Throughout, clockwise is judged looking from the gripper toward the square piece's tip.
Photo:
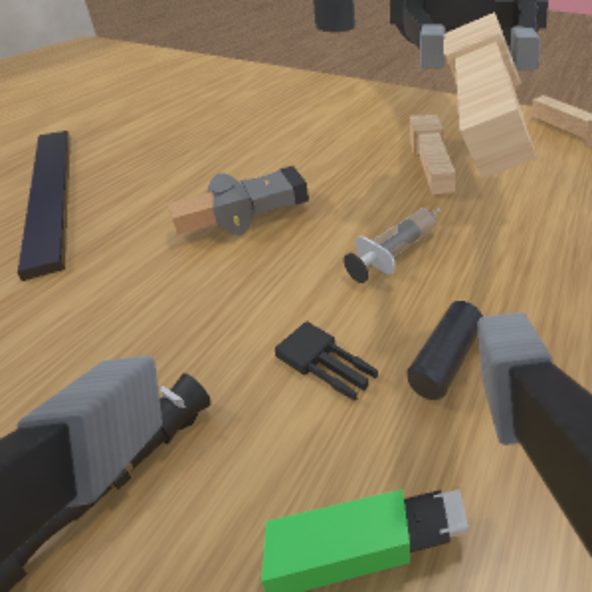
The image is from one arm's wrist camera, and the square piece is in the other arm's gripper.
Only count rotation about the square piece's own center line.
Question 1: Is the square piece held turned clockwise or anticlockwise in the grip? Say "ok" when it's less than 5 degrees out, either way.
Clockwise
